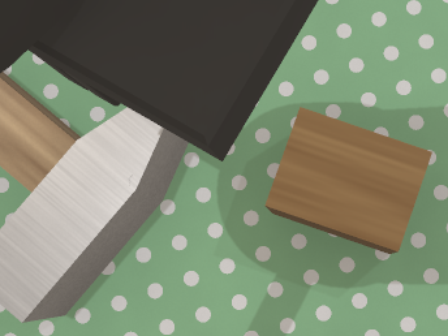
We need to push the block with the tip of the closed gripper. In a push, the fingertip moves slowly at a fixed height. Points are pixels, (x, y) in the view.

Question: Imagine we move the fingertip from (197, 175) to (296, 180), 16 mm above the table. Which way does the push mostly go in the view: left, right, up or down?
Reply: right

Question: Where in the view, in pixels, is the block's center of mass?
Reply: (347, 184)

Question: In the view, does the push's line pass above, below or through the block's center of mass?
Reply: Through it

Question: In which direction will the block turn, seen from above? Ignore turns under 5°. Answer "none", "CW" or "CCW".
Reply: none
